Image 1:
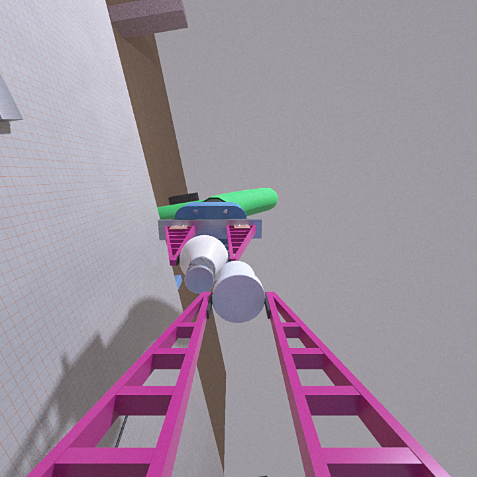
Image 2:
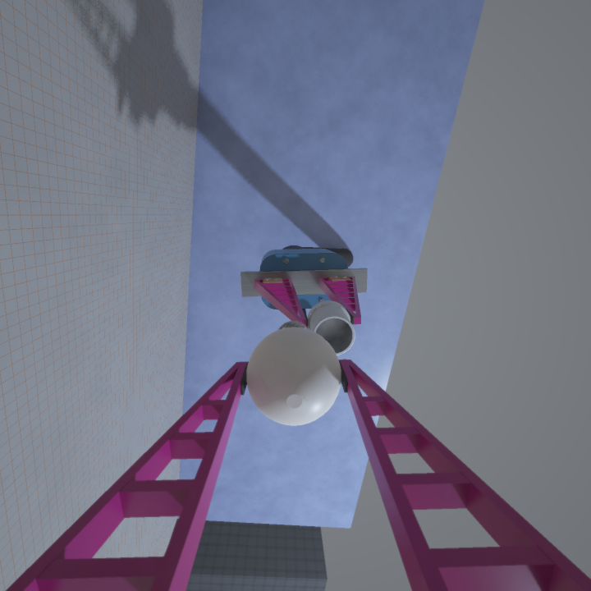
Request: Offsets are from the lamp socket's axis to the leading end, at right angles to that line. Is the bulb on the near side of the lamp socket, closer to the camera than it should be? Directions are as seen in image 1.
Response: No
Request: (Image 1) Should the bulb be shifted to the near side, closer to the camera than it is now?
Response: Yes
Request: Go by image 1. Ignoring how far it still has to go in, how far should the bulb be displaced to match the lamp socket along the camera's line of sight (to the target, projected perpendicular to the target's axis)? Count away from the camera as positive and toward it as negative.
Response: -2 mm
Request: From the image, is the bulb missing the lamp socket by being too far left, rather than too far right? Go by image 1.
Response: Yes
